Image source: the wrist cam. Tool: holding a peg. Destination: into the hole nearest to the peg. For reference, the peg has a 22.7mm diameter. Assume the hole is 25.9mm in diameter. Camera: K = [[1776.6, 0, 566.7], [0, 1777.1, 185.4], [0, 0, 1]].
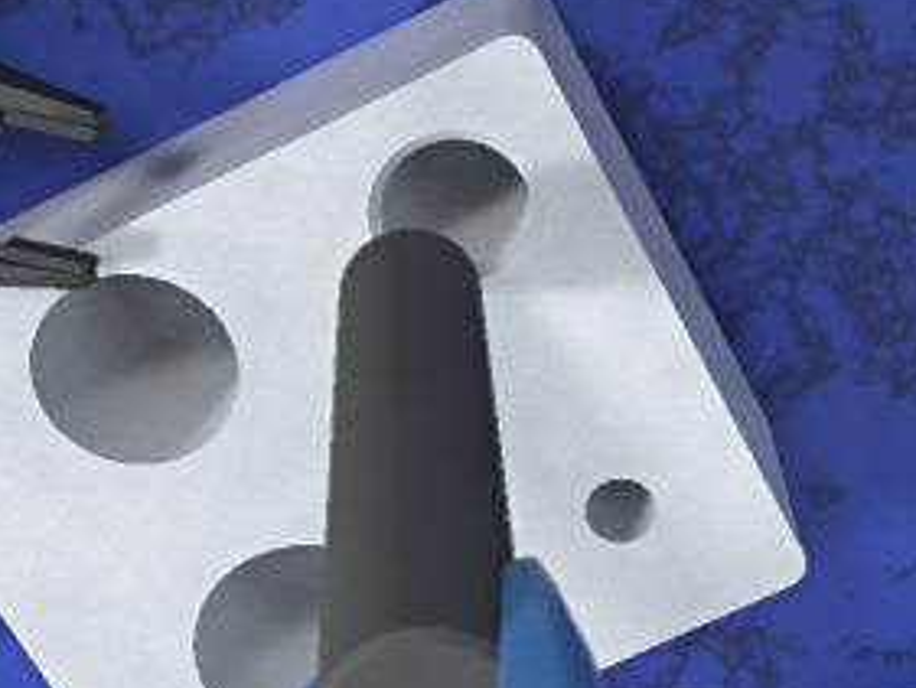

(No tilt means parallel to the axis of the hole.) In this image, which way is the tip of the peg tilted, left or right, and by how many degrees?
Left, 5 degrees
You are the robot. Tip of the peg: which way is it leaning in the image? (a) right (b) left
b
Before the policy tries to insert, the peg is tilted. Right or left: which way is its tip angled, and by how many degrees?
Left, 5 degrees
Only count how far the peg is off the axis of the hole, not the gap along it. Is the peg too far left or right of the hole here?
left
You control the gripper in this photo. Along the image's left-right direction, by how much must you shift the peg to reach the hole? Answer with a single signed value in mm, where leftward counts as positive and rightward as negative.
-5 mm
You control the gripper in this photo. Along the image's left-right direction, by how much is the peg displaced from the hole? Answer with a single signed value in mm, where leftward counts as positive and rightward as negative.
+5 mm
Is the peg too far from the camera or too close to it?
Too far from the camera, by 8 mm.
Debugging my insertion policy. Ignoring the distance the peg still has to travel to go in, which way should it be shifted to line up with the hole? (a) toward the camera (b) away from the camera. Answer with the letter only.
a
